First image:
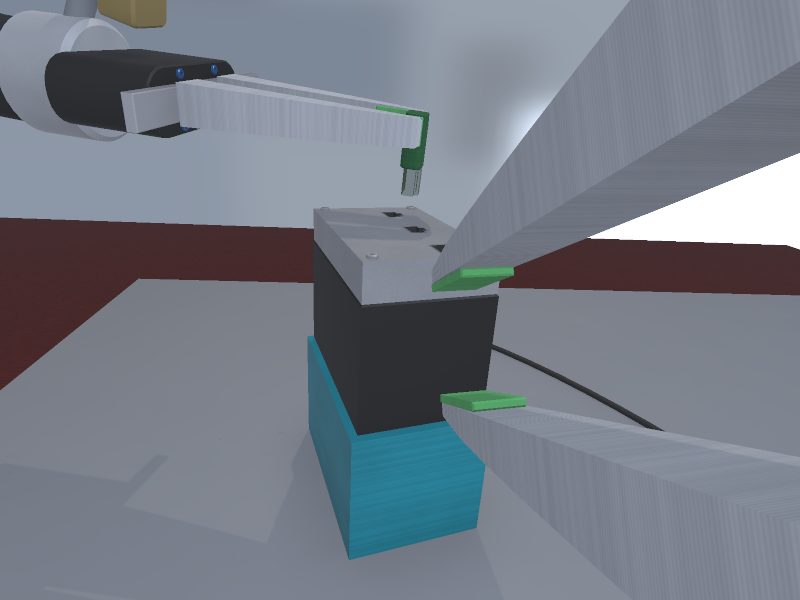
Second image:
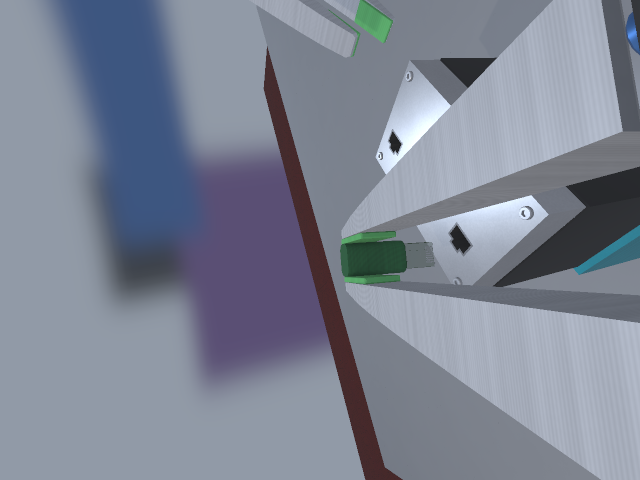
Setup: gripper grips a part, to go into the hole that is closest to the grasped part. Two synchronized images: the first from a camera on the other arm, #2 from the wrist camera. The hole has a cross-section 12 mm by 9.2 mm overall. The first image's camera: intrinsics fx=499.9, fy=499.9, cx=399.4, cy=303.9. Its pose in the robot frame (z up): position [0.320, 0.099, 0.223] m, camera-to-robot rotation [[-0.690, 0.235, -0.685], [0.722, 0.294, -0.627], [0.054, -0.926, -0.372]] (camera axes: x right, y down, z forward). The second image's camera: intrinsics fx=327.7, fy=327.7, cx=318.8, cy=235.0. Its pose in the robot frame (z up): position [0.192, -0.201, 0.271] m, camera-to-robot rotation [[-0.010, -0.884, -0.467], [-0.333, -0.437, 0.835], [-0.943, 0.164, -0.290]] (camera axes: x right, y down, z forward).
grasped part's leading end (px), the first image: (408, 193)
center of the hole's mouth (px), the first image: (391, 214)
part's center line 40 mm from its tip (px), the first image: (417, 118)
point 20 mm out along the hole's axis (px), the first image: (393, 178)
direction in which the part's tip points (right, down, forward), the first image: [-0.10, 0.86, 0.49]
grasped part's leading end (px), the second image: (429, 254)
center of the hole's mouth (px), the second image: (460, 239)
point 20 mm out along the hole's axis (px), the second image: (423, 246)
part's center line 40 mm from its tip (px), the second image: (349, 260)
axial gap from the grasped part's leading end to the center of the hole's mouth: 12.0 mm
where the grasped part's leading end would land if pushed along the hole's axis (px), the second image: (450, 249)
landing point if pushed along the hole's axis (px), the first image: (407, 214)

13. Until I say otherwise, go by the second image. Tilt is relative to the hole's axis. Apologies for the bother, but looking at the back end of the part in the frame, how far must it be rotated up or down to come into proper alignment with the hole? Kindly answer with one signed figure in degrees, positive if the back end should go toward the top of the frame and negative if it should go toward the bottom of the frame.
-7°

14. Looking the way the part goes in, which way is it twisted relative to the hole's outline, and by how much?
Clockwise, 30°

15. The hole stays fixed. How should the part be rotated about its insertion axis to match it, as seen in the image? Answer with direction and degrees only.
counterclockwise 30 degrees

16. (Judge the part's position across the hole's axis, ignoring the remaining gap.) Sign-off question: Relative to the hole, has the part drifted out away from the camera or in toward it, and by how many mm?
Out away from the camera, 8.4 mm

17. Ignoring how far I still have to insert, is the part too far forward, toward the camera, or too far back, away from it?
It's too far back.

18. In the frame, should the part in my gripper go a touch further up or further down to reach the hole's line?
up

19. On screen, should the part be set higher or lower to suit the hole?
higher

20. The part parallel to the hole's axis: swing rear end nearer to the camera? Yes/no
yes

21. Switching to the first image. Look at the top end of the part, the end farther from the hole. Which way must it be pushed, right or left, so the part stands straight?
Left

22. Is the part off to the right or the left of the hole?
It's off to the right.

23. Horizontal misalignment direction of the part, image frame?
right

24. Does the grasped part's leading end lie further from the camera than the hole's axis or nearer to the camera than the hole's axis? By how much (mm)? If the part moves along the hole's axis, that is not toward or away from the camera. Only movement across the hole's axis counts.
further, 3.0 mm

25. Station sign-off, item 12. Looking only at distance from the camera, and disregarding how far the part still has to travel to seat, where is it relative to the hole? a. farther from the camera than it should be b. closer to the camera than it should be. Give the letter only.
a
